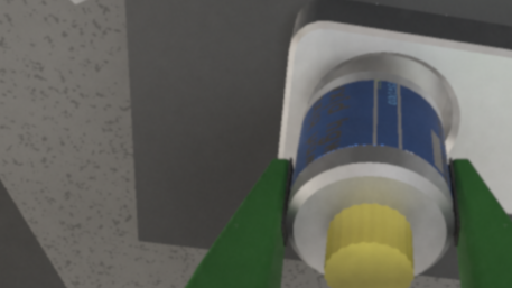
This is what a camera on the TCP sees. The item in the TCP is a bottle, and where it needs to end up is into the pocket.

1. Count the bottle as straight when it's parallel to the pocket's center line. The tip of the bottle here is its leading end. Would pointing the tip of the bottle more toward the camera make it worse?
Yes
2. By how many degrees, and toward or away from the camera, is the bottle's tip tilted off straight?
3 degrees, toward the camera.
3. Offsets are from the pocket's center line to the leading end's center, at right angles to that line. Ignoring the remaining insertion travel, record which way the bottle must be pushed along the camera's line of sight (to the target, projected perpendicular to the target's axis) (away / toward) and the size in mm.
Away, 4.4 mm
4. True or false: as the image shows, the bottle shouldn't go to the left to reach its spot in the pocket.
True
